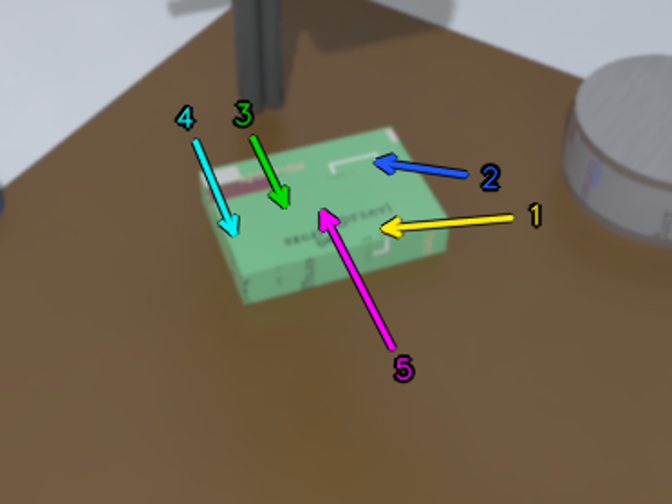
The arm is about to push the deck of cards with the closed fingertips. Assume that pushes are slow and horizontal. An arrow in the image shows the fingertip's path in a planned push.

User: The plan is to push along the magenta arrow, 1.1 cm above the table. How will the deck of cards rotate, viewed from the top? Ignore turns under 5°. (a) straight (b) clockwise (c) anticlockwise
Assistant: a

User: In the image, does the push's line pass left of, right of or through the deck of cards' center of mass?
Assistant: Through it

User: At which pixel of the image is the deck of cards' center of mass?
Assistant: (321, 211)

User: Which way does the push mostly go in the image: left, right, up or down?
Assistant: up

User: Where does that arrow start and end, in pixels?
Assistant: From (392, 347) to (323, 212)
